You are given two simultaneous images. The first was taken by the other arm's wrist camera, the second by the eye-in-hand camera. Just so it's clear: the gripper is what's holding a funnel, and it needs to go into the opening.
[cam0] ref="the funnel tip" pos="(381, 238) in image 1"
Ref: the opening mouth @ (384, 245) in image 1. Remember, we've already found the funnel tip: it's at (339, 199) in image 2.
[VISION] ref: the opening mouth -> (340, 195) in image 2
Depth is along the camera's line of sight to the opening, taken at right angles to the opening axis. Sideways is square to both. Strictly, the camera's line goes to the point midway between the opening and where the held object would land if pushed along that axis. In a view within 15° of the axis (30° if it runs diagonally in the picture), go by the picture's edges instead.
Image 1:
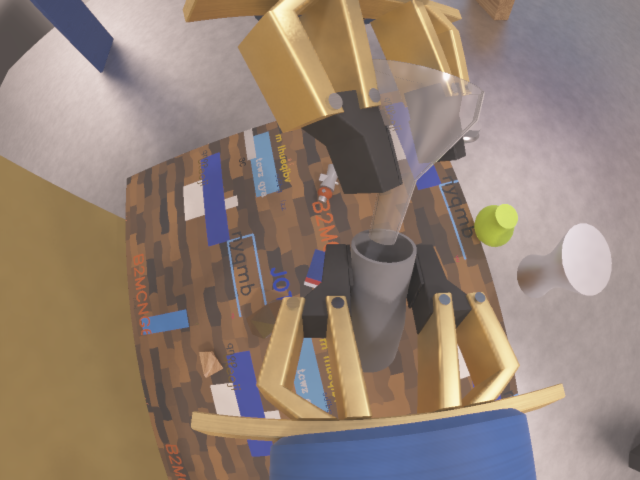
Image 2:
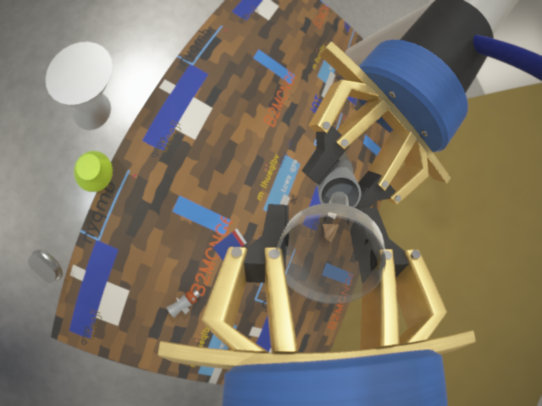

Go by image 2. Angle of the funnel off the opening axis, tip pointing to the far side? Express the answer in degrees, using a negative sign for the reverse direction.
5.7
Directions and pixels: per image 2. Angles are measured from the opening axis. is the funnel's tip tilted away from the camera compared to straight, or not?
yes
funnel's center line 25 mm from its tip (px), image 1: (398, 177)
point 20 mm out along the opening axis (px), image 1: (390, 198)
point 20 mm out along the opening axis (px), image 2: (345, 211)
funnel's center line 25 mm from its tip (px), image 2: (336, 219)
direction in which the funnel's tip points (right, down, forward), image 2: [0.28, -0.42, 0.86]
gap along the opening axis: 0.19 cm
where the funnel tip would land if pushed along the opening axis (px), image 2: (338, 198)
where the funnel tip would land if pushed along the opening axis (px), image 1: (381, 242)
